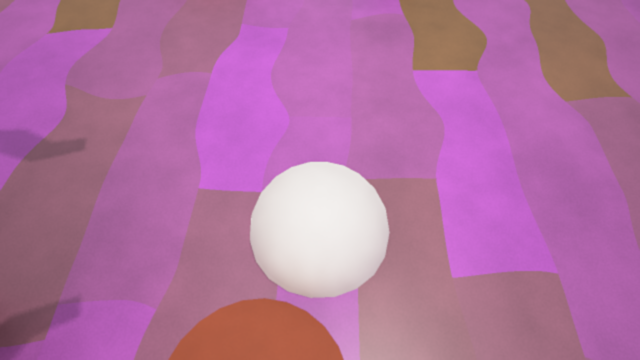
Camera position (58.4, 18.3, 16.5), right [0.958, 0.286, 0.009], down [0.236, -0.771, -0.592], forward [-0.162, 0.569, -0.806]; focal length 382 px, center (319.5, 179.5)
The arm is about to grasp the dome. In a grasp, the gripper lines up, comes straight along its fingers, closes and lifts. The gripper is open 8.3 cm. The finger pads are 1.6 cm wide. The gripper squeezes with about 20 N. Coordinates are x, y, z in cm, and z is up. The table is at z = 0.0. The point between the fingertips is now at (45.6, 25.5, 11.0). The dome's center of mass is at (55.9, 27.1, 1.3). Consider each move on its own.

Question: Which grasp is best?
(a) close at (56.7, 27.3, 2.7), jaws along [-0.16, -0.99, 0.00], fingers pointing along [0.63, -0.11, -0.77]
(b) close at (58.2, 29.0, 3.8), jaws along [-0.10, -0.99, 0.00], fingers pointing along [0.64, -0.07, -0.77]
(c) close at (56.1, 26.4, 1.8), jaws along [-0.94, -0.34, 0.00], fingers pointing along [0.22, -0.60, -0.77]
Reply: (c)
